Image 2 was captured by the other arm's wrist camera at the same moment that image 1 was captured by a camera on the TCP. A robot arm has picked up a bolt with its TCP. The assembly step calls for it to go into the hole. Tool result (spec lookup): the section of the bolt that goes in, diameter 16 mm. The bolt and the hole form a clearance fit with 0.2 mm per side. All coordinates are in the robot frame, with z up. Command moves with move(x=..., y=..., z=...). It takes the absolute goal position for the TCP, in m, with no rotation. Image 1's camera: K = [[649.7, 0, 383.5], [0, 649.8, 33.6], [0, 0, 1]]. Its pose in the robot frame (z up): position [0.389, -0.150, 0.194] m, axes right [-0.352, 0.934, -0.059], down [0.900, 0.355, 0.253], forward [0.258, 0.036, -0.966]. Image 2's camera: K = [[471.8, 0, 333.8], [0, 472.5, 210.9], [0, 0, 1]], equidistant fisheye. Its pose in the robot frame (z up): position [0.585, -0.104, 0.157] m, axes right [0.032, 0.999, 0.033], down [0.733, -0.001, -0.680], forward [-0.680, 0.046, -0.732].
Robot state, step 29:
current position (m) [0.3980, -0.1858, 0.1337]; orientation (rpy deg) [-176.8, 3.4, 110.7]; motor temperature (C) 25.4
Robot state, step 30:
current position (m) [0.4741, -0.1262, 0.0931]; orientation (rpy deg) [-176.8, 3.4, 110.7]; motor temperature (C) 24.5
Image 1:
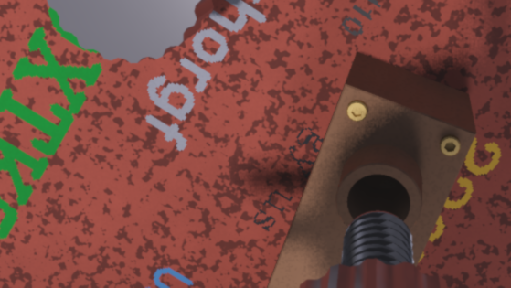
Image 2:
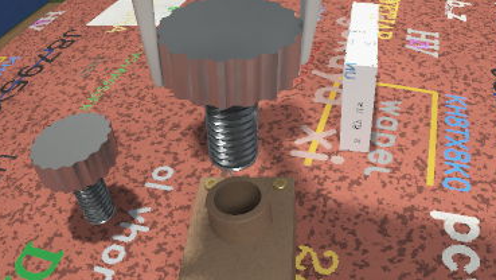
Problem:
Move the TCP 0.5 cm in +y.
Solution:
move(x=0.4741, y=-0.1212, z=0.0931)

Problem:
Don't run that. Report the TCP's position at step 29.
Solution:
[0.3980, -0.1858, 0.1337]
